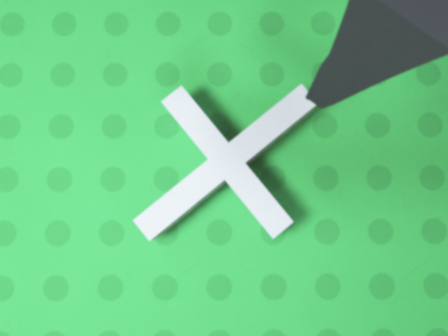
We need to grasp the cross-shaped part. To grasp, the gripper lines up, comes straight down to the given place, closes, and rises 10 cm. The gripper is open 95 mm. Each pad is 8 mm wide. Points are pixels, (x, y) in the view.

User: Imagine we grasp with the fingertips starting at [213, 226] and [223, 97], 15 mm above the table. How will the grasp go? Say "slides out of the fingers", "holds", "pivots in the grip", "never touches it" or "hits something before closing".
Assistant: holds
